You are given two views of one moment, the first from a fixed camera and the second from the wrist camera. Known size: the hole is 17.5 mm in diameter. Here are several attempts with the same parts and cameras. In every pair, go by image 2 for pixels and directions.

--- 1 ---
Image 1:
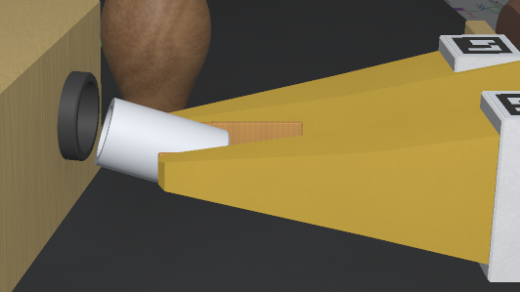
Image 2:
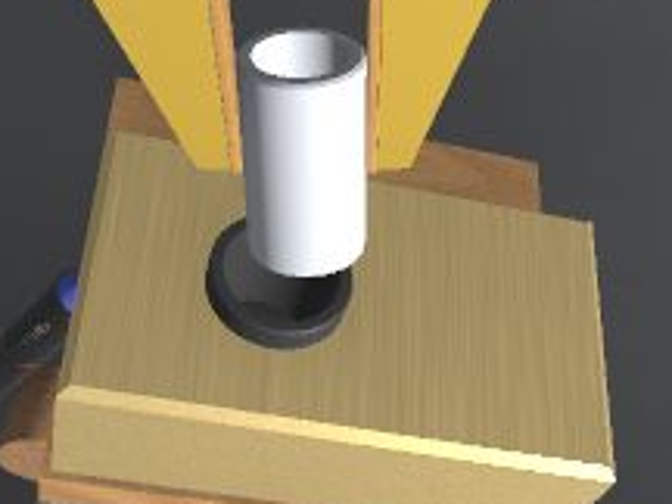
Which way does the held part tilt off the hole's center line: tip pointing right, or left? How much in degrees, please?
18° right

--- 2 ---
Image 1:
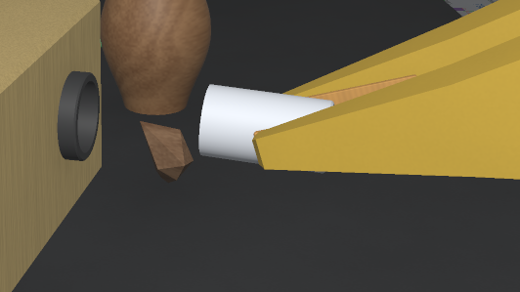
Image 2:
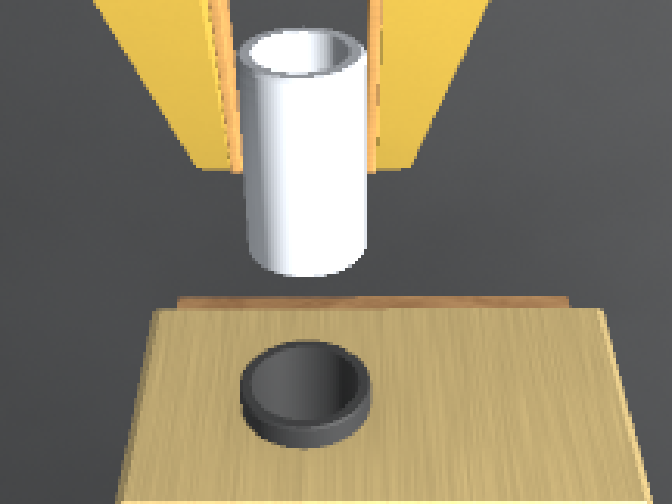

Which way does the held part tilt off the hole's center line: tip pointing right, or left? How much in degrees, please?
0°

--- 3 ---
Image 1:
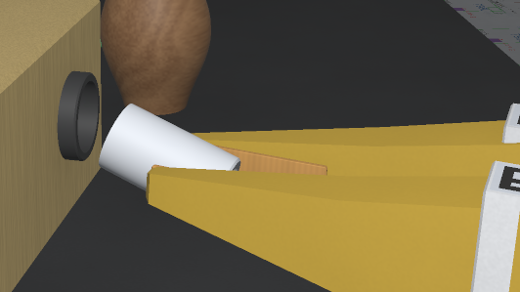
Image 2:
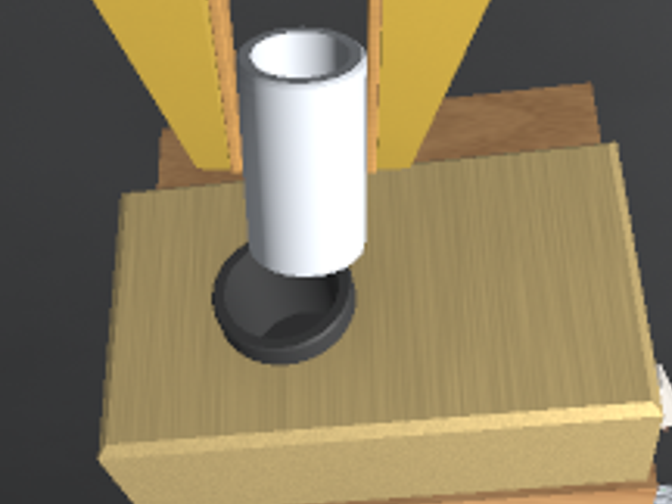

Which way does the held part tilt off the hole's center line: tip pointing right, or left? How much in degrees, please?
12° left
